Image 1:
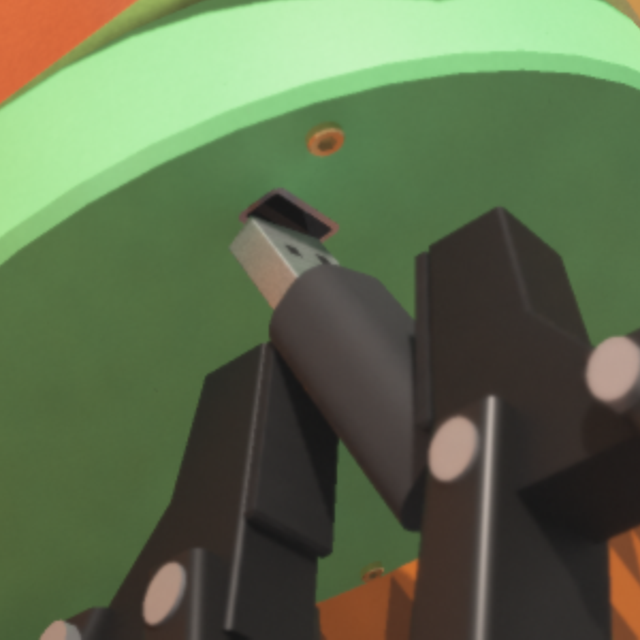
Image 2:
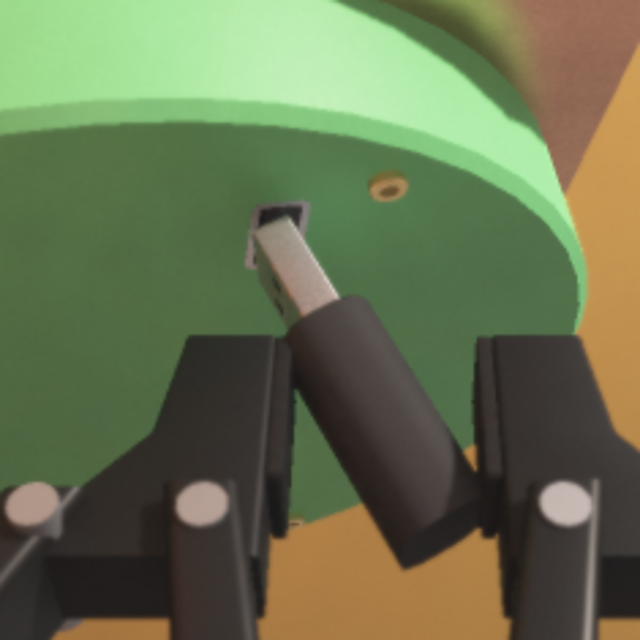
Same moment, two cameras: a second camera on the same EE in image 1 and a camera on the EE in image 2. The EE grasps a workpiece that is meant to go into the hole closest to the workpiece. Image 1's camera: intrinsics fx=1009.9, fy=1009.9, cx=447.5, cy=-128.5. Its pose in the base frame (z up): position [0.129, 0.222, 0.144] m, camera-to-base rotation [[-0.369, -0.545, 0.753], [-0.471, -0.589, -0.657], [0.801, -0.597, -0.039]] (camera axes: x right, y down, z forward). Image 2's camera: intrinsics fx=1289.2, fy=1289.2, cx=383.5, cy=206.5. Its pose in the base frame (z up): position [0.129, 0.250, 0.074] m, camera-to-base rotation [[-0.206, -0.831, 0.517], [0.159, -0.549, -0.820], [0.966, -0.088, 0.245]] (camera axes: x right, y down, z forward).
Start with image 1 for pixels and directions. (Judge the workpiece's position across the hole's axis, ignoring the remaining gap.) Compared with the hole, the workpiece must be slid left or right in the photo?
Right

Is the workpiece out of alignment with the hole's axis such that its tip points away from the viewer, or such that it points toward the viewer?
away

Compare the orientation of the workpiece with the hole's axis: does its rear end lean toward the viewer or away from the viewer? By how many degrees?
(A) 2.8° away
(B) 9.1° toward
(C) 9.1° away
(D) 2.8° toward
B

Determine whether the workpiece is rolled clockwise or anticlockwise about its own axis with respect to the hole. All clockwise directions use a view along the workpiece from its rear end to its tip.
anticlockwise

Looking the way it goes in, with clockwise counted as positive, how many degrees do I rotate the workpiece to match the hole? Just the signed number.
+9.3

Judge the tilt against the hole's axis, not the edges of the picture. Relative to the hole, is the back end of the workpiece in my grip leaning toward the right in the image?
Yes

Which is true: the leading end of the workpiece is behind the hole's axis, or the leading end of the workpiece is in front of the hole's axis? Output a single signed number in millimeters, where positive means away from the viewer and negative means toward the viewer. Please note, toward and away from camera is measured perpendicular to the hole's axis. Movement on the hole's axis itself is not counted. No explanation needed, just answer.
-2

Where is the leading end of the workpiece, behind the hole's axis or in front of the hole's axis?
in front

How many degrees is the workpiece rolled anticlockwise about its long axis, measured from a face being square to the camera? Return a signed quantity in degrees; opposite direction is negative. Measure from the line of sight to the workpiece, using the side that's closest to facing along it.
22.4

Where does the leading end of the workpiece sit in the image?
(274, 242)

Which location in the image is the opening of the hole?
(290, 222)

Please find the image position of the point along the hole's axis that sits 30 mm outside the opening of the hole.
(365, 463)

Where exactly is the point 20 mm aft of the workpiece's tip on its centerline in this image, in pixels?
(364, 356)

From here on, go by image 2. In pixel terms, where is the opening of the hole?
(276, 235)

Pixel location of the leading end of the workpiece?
(272, 248)

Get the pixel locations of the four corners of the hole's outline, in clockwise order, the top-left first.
(260, 208), (303, 204), (292, 261), (252, 265)

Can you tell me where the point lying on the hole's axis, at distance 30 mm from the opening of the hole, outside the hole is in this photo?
(324, 480)

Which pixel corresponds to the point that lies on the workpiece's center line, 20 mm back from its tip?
(360, 393)

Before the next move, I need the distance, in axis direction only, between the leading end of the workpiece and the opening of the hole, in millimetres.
3

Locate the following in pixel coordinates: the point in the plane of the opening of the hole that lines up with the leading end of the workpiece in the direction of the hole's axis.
(267, 223)

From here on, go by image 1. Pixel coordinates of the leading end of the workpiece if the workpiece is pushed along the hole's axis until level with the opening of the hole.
(267, 220)

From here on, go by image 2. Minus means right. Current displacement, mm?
1 mm

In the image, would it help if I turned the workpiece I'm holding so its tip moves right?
Yes

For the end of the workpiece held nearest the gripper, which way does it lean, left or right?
right
